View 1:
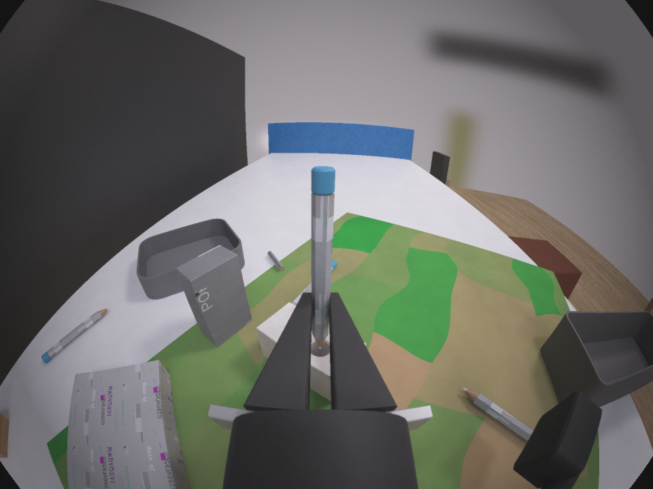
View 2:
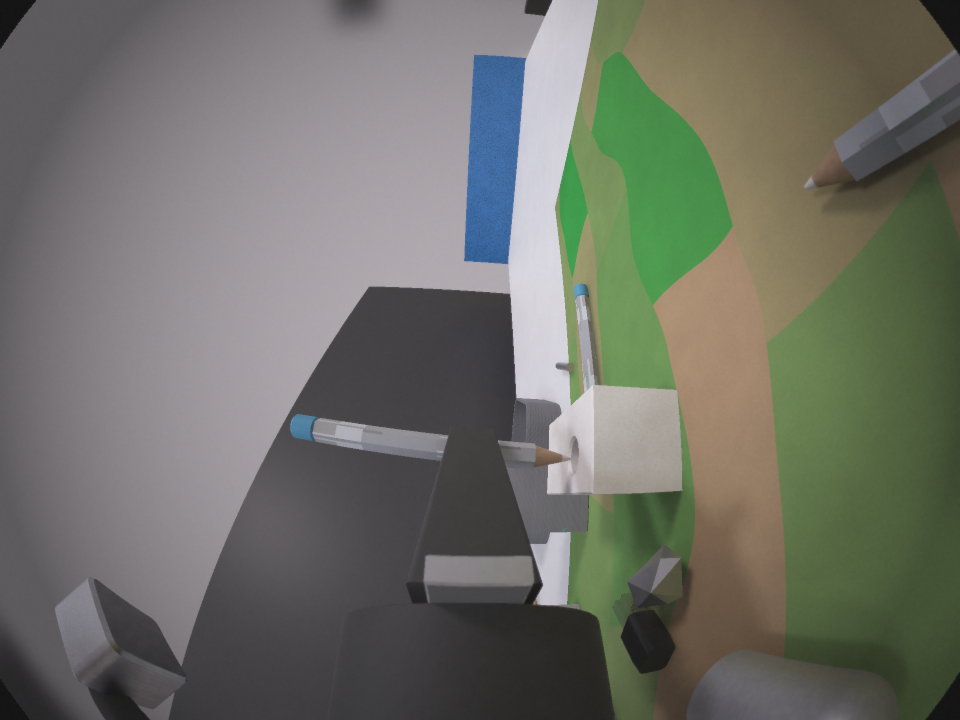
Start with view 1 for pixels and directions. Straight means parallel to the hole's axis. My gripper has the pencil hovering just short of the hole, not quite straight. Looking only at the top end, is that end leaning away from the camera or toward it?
Away from the camera.
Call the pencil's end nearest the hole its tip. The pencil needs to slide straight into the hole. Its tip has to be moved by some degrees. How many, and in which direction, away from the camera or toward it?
2 degrees, away from the camera.
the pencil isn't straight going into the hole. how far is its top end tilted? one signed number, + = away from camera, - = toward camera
+2°
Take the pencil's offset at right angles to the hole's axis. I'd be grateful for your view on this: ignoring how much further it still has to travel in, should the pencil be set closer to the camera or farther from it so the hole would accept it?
farther
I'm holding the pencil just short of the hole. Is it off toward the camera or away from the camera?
It's off toward the camera.
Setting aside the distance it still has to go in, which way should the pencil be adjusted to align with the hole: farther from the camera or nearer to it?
Farther
